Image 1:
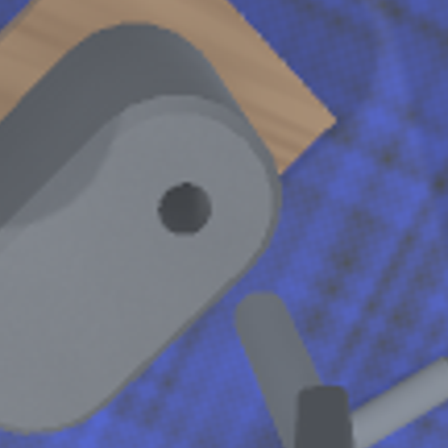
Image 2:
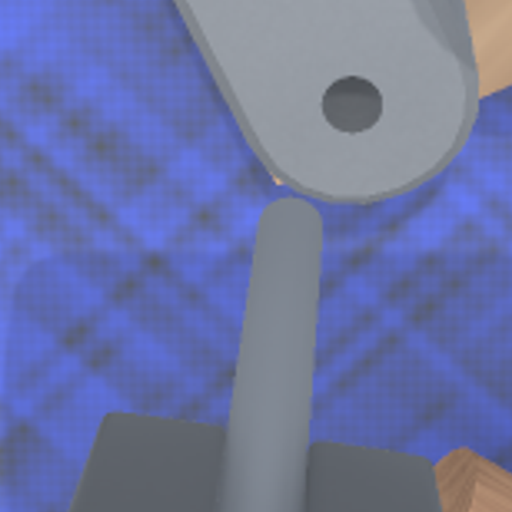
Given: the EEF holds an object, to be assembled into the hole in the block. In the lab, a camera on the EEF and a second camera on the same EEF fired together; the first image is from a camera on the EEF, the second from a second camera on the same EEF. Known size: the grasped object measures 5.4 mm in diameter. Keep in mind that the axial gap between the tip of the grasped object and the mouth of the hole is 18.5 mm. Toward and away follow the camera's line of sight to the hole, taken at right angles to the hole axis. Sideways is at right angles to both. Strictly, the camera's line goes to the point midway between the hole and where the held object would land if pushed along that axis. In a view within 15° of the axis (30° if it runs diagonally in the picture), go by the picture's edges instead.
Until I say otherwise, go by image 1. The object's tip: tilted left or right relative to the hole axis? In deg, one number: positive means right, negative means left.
+2
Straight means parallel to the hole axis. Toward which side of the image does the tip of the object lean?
Right
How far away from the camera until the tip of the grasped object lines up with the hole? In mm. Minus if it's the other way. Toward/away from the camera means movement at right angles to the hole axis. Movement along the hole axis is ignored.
-5.4
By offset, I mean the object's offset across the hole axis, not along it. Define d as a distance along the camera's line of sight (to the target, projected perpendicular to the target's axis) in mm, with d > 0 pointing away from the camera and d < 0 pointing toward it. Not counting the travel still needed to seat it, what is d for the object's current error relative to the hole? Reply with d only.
5.4
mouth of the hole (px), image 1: (185, 209)
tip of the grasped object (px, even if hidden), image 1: (258, 313)
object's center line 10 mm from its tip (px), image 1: (279, 359)
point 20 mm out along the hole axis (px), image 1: (222, 282)
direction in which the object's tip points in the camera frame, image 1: [-0.20, -0.55, 0.81]
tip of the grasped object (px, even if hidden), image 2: (290, 223)
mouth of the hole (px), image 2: (352, 104)
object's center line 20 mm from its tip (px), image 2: (277, 346)
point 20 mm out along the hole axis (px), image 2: (353, 204)
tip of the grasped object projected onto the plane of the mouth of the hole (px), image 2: (296, 130)
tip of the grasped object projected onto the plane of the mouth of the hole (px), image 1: (222, 244)
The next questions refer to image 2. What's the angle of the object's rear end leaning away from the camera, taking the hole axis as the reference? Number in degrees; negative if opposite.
-2
